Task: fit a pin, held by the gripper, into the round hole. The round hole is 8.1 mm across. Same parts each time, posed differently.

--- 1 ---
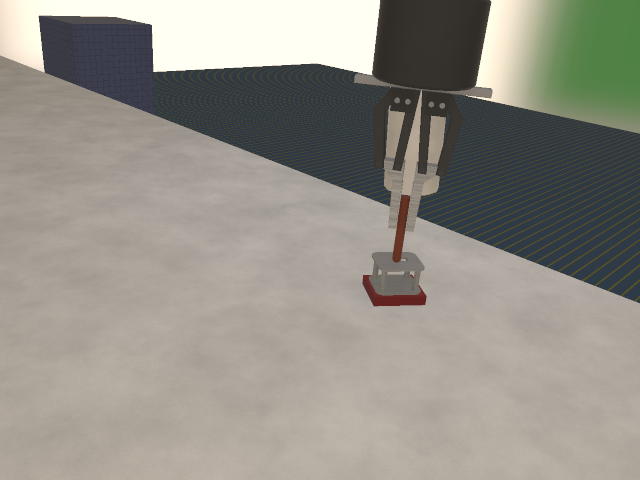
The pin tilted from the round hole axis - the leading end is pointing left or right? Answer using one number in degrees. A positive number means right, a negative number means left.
0.0
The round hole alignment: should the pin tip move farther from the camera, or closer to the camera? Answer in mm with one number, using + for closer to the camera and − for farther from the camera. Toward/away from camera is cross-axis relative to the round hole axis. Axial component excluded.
-9.0
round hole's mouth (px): (403, 259)
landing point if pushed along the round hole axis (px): (396, 262)
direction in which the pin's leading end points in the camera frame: [-0.08, 0.91, 0.41]

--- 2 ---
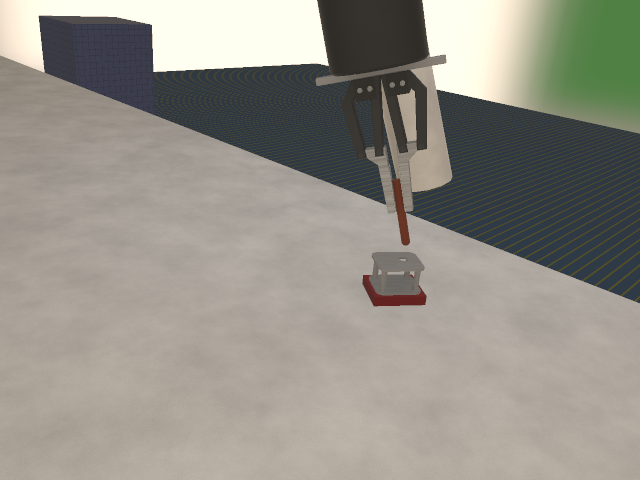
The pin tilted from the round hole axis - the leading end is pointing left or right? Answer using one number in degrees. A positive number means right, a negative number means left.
16.0
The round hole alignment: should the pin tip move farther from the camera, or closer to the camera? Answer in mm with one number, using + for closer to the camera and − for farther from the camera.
5.0
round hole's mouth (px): (403, 259)
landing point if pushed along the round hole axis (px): (404, 256)
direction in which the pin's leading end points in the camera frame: [0.19, 0.93, 0.33]

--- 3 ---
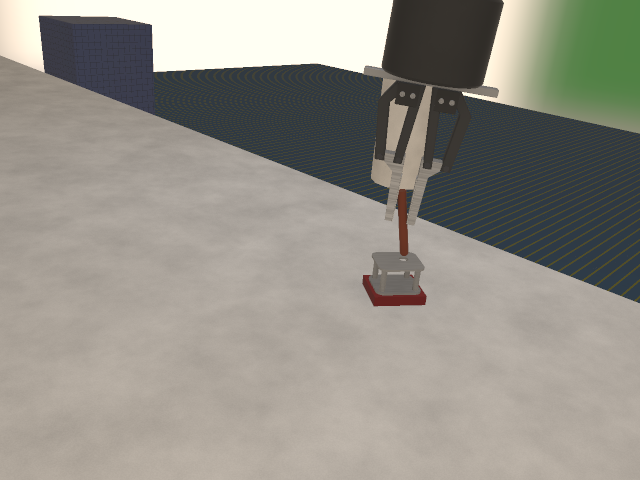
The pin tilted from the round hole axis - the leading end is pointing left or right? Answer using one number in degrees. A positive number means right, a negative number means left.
9.9
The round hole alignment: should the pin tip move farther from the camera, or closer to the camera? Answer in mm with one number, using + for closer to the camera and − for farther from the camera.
-0.1
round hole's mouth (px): (403, 259)
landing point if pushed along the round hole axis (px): (403, 259)
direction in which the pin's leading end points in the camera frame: [0.09, 0.92, 0.38]

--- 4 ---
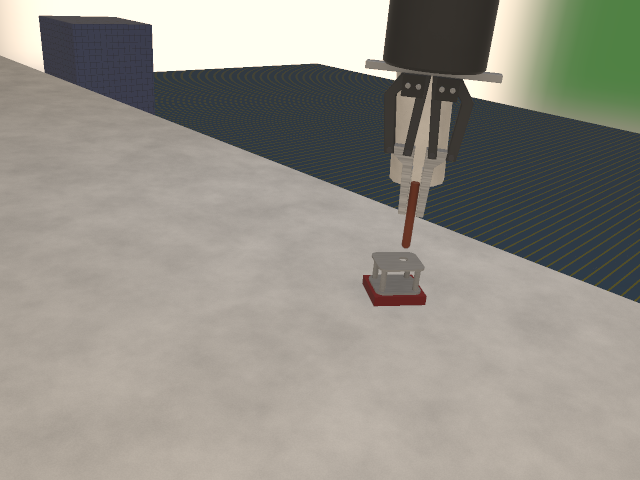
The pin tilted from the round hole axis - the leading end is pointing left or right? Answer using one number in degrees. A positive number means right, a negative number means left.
0.0
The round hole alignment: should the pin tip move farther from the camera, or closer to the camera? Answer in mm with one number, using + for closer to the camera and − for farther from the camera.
0.0
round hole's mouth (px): (403, 259)
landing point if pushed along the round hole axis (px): (403, 259)
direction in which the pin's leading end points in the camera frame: [-0.08, 0.91, 0.41]

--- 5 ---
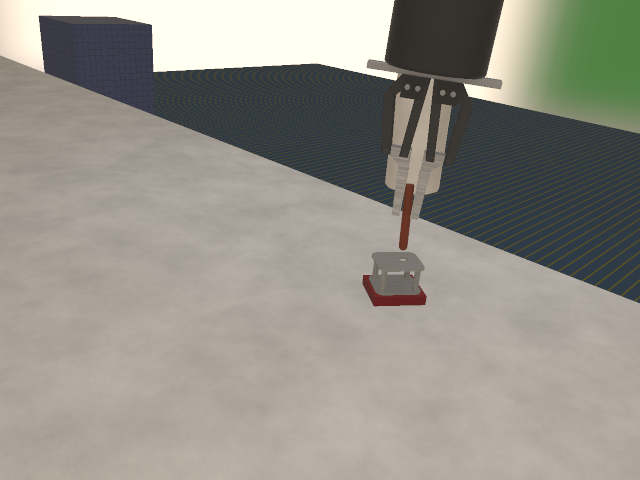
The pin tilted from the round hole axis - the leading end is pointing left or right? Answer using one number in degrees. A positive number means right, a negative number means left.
2.2
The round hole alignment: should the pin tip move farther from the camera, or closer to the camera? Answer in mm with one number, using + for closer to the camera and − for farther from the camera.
0.6
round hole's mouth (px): (403, 259)
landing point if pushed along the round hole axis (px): (401, 258)
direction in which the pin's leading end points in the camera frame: [-0.04, 0.91, 0.42]
